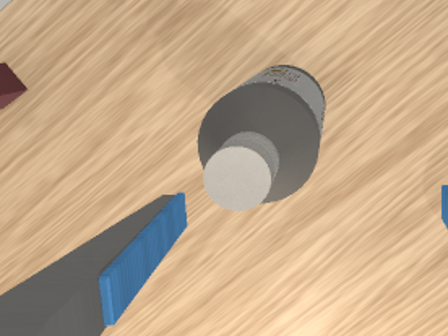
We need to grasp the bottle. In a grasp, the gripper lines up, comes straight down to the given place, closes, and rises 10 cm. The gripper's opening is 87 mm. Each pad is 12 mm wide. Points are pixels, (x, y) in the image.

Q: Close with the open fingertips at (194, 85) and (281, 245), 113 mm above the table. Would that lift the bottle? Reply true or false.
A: true
